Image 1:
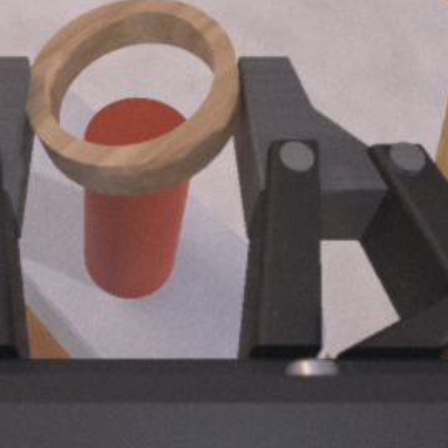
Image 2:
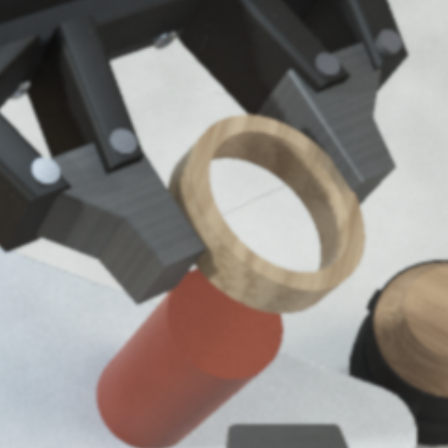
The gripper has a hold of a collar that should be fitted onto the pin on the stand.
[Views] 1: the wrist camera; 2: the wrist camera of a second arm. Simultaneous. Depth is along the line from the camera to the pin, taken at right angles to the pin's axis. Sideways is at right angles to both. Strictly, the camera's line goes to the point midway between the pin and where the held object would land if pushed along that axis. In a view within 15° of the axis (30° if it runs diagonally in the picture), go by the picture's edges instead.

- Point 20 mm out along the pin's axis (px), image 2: (267, 278)
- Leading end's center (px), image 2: (253, 226)
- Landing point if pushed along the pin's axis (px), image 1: (132, 178)
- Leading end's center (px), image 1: (138, 104)
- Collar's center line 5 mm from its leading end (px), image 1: (132, 86)

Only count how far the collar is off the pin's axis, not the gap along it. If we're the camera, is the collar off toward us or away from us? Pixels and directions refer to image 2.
away from us

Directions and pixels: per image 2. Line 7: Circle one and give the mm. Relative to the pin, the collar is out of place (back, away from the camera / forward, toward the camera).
Back, away from the camera, 4.4 mm
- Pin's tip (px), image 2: (225, 320)
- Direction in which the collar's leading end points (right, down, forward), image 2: [-0.44, 0.46, 0.77]
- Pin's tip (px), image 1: (140, 140)

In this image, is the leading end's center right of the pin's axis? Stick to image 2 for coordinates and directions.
No

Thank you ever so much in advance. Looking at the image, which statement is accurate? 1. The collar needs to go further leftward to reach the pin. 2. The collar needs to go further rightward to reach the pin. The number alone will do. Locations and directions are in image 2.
2
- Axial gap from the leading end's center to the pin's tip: 22.3 mm

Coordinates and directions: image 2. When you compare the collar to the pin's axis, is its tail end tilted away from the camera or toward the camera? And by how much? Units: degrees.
14 degrees away

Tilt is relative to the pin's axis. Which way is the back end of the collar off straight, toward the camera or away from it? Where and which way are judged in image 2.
Away from the camera, by 14°.

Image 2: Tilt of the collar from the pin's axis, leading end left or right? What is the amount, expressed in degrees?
3 degrees left
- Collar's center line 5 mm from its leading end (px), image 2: (269, 211)
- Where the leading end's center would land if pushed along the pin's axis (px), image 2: (208, 276)
